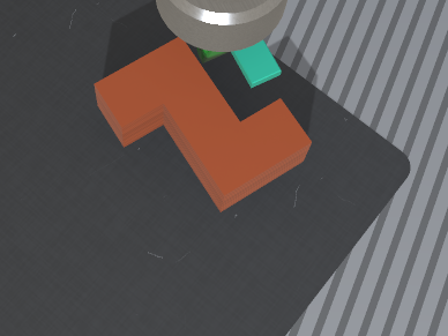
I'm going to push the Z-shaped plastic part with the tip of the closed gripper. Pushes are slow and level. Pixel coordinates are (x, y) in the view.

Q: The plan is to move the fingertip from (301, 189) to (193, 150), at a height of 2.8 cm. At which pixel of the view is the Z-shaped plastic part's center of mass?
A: (200, 123)

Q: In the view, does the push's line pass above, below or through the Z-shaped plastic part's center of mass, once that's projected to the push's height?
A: Below it

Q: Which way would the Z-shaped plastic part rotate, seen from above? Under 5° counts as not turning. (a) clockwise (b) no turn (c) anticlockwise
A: a
